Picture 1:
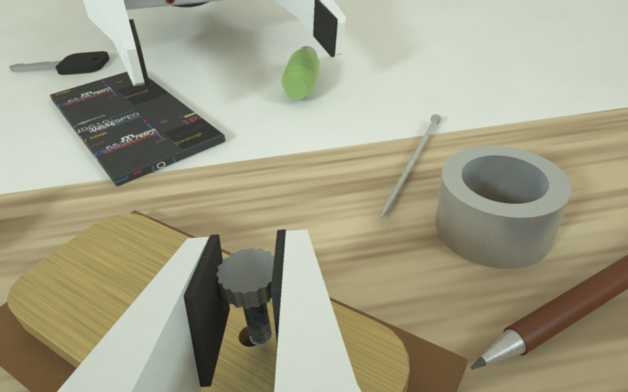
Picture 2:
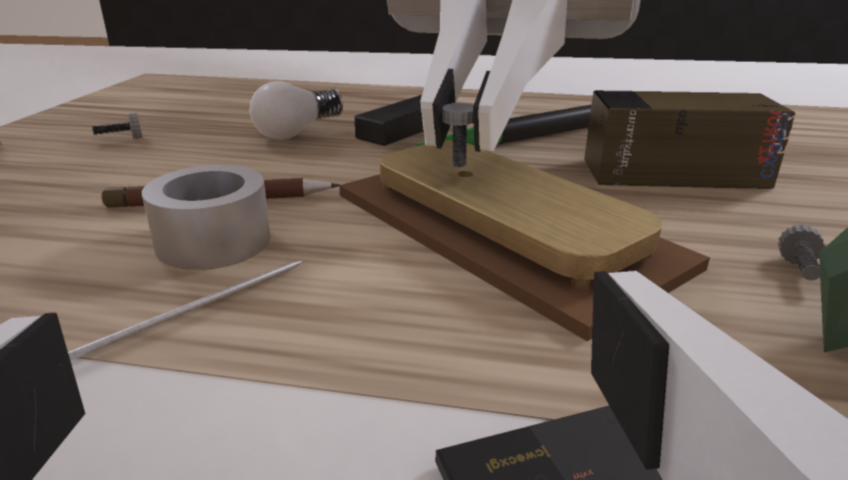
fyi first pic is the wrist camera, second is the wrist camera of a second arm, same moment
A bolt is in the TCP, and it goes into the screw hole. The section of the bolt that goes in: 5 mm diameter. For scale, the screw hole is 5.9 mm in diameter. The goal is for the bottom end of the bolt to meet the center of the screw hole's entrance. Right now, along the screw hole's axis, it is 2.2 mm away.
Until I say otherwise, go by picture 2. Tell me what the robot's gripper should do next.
Shift the bolt 0.20 cm to the right and 0.24 cm toward the viewer. Then push it straight in.

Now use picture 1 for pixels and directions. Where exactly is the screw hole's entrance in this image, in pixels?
[251, 335]

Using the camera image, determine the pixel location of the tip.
[260, 335]

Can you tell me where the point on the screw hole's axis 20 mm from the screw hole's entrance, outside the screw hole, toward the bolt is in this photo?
[236, 275]

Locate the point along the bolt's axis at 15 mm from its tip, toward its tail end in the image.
[251, 289]

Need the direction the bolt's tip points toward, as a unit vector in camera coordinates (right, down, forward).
[0.04, 0.81, 0.59]

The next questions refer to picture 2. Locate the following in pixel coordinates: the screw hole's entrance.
[464, 174]

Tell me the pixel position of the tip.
[459, 165]

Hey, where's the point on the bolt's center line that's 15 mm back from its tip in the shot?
[459, 123]

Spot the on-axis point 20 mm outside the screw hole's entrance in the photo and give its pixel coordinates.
[467, 117]

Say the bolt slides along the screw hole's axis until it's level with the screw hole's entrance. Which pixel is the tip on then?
[459, 171]

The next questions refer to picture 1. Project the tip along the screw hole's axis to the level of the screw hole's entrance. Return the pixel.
[262, 341]
